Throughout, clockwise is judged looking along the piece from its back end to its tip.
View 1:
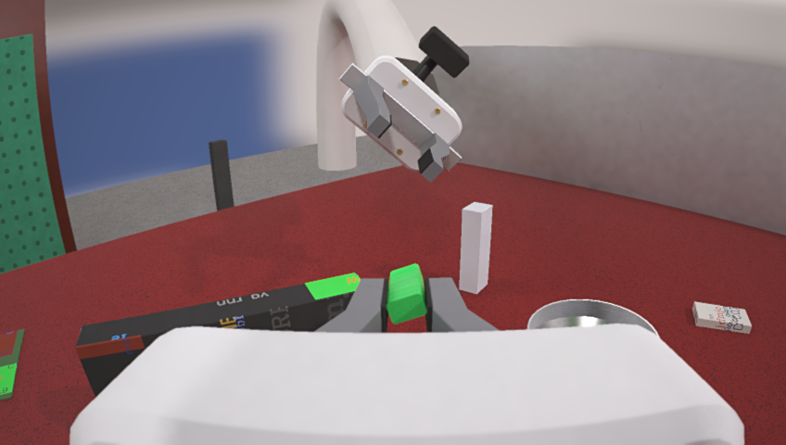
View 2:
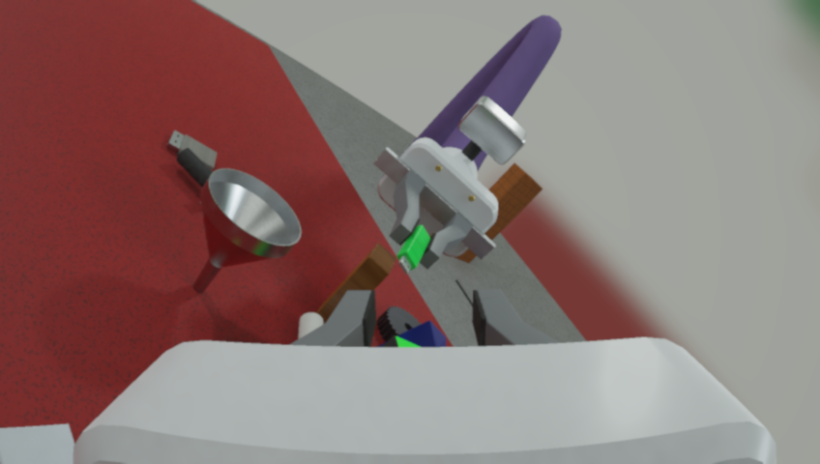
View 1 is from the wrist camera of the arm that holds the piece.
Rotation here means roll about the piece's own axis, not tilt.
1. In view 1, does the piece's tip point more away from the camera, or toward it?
Away

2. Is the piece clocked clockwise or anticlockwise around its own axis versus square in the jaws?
Anticlockwise

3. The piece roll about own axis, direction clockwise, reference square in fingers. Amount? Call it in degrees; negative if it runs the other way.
-18
